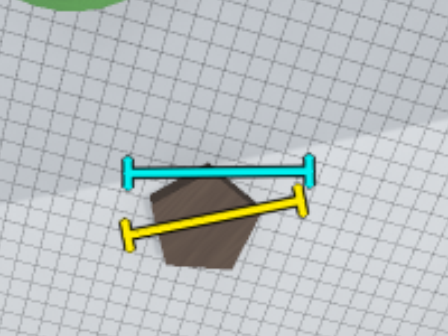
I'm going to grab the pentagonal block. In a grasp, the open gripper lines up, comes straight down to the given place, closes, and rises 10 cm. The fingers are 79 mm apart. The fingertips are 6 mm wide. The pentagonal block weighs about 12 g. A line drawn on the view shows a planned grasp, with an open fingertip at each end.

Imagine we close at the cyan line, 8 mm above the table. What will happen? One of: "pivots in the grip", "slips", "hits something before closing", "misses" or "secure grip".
slips
